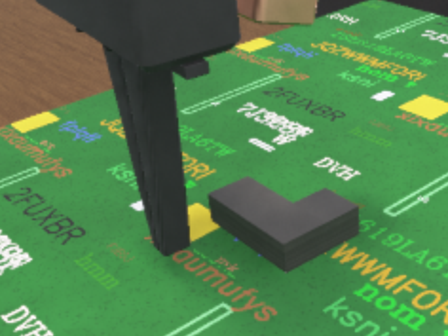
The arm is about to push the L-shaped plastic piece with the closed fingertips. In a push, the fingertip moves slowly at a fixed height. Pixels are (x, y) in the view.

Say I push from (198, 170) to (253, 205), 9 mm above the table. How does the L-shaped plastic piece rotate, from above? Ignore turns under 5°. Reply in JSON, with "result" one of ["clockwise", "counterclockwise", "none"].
{"result": "none"}
